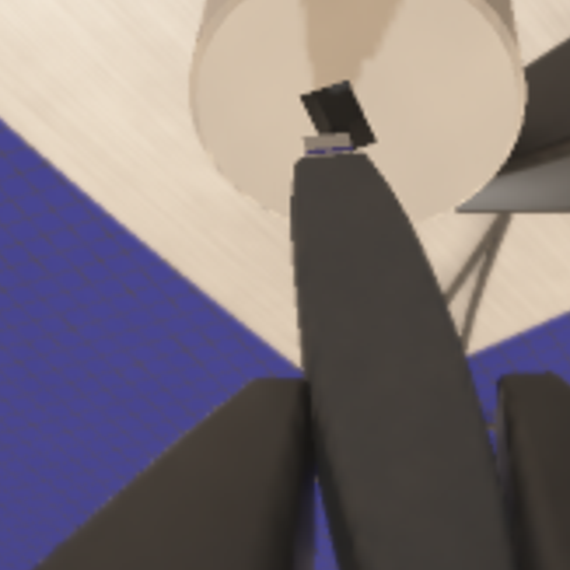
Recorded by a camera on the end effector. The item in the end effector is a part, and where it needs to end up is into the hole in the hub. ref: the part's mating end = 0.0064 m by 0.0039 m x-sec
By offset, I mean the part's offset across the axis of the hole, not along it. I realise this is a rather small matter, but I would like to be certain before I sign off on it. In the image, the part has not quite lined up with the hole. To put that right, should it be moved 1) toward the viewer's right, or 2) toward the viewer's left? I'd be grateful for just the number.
1

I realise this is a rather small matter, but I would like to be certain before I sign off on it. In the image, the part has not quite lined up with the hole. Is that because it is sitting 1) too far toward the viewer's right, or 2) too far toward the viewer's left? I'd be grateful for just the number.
2

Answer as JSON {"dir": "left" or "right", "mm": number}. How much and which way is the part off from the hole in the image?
{"dir": "left", "mm": 1}

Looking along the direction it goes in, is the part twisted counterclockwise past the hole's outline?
No.

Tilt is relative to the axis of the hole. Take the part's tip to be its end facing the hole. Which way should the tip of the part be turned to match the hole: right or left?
Right

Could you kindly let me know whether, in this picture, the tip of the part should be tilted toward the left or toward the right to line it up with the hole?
The tip should be tilted toward the right.

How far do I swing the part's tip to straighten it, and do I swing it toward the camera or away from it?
5.4°, toward the camera

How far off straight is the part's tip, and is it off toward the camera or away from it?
5.4°, away from the camera
